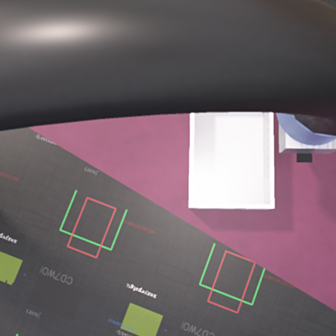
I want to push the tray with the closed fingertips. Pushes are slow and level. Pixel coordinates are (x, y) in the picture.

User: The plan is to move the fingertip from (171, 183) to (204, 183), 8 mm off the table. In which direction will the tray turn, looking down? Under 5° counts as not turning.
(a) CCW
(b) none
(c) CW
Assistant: a
